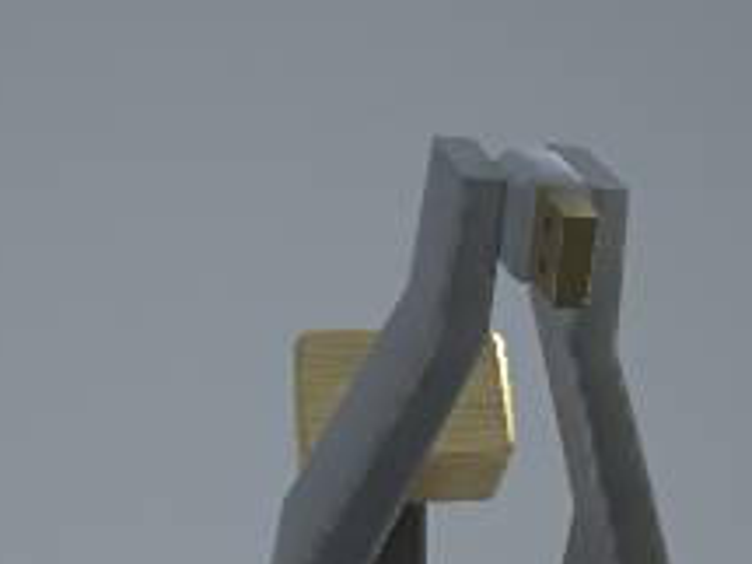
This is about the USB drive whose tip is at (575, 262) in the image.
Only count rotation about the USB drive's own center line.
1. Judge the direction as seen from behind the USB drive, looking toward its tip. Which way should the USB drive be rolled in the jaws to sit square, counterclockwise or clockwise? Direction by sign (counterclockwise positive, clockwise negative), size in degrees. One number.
0
